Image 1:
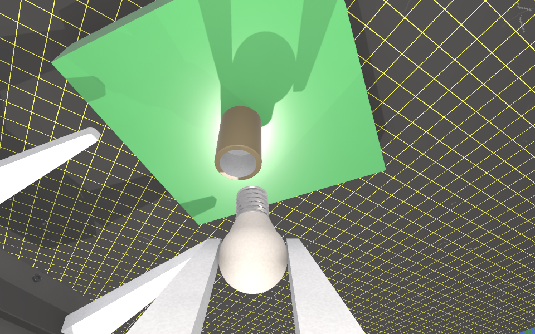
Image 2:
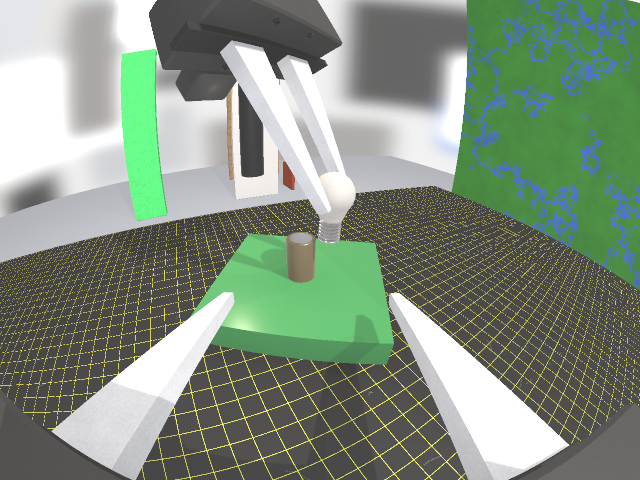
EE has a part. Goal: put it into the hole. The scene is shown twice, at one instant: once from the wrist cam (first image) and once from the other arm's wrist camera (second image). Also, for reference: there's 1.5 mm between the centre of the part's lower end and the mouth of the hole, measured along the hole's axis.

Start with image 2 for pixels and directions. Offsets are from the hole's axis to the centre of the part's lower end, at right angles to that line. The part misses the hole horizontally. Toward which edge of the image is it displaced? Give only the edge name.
right
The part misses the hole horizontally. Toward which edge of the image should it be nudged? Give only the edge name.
left
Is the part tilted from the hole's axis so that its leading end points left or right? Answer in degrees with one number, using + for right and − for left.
-3
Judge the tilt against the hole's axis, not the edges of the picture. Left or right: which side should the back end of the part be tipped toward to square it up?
Left
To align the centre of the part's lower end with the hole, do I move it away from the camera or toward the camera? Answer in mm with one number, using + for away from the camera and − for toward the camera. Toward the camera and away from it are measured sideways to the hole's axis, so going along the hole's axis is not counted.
3.5
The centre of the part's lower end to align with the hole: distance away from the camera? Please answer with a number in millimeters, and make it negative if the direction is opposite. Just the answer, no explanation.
3.5
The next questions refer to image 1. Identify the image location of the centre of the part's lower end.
(252,195)
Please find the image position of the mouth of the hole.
(238,164)
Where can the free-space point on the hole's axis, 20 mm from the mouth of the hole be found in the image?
(235,201)
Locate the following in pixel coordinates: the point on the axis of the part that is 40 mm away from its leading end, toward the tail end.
(253,283)
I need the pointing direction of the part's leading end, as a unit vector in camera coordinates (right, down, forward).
[-0.04, -0.70, 0.71]
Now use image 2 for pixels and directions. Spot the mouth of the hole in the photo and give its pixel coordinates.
(300,237)
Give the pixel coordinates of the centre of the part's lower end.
(328,239)
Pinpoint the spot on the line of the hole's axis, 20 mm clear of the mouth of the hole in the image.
(301,208)
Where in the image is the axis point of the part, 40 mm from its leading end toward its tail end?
(335,176)
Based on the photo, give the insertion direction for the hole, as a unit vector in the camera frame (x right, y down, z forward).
[-0.04, 0.89, 0.45]
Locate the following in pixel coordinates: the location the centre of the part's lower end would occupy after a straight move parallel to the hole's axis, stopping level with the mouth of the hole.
(328,241)
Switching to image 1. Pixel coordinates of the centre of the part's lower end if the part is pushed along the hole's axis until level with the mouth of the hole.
(252,193)
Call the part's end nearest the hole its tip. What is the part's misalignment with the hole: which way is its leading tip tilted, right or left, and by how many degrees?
Left, 2 degrees
